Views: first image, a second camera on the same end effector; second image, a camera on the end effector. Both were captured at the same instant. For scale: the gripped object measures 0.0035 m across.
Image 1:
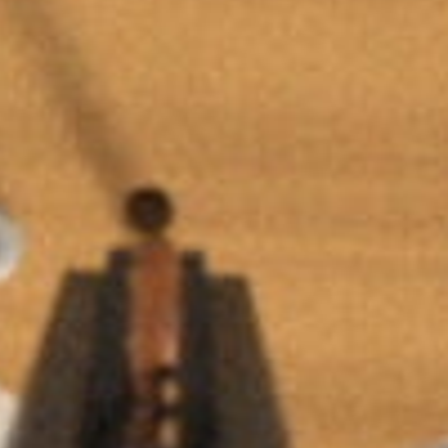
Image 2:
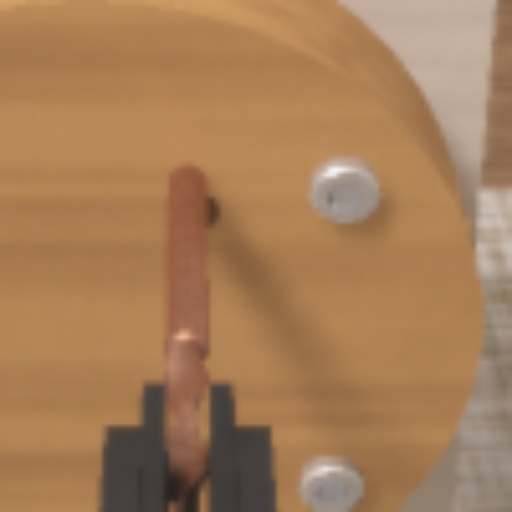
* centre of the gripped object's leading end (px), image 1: (157, 256)
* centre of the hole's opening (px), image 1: (148, 210)
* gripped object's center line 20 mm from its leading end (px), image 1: (154, 317)
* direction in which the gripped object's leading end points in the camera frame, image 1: [-0.02, -0.12, 0.99]
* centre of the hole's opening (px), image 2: (196, 211)
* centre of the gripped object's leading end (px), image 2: (187, 179)
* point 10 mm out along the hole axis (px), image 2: (197, 280)
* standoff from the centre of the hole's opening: 0.2 mm
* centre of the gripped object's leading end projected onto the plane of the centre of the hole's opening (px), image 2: (187, 177)
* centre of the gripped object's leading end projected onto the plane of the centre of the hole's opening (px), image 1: (157, 255)

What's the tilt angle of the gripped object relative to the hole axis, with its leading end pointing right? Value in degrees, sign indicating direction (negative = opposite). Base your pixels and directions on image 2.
0

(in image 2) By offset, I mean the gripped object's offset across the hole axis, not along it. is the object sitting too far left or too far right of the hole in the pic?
too far left

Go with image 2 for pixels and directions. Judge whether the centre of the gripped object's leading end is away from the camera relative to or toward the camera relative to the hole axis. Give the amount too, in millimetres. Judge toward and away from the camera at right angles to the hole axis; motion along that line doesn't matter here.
3.6 mm toward

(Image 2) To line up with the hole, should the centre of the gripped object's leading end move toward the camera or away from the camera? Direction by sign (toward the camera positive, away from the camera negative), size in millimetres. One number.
-3.6
